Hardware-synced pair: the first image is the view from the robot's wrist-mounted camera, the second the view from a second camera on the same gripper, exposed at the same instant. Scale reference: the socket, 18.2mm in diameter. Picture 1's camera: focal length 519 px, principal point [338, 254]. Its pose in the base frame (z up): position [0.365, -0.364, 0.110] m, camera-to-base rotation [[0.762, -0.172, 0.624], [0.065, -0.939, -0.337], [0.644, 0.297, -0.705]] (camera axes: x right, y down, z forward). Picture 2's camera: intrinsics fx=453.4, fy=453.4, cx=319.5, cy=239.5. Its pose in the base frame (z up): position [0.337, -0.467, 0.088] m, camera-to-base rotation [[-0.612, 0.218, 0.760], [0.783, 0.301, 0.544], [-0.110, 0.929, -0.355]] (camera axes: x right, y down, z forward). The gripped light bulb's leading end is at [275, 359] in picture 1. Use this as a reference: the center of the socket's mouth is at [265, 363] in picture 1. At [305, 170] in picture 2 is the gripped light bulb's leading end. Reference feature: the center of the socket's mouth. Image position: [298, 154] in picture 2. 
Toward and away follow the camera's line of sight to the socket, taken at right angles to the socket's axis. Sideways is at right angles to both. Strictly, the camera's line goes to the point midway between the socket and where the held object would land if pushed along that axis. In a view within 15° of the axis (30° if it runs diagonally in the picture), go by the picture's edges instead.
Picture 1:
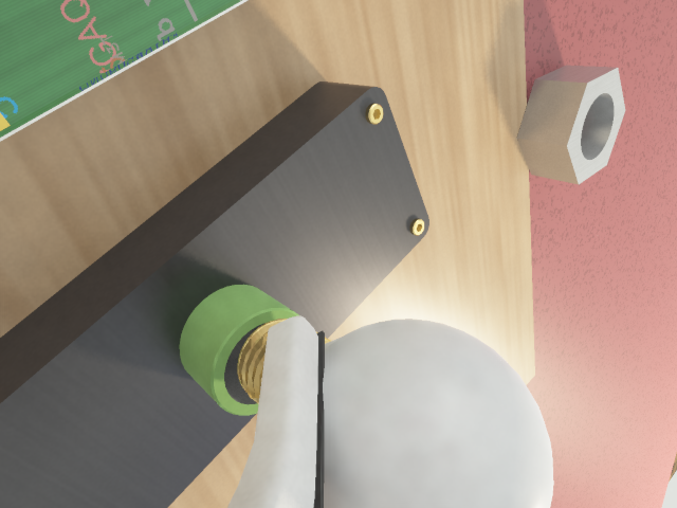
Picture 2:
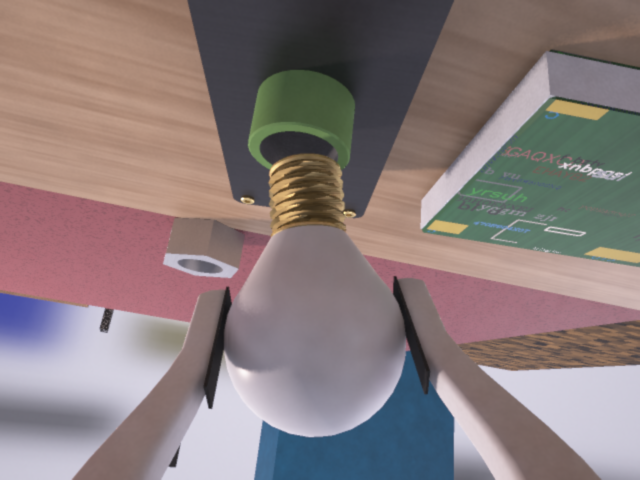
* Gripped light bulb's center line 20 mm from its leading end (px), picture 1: [333, 399]
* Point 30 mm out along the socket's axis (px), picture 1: [367, 447]
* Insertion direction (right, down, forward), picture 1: [-0.64, -0.30, 0.70]
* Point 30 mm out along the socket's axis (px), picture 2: [280, 279]
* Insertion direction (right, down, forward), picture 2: [0.11, -0.93, 0.35]
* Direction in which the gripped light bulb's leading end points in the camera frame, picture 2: [-0.06, -0.94, 0.34]
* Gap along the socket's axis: 3 mm
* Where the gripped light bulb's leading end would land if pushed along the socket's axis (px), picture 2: [306, 159]
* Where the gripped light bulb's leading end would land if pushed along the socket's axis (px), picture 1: [266, 352]
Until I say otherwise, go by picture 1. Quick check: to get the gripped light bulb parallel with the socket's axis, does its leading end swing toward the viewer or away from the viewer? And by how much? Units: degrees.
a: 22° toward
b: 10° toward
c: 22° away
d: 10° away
b
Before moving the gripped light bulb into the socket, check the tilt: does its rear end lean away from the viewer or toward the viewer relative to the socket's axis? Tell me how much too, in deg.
Toward, 10°
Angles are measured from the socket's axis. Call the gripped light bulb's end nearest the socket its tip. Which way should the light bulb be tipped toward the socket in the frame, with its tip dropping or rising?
rising
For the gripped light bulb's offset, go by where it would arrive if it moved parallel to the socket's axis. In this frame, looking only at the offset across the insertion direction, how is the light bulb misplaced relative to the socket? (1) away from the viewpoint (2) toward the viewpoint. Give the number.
2
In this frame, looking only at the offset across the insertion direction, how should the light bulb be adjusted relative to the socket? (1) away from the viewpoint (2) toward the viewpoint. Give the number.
1
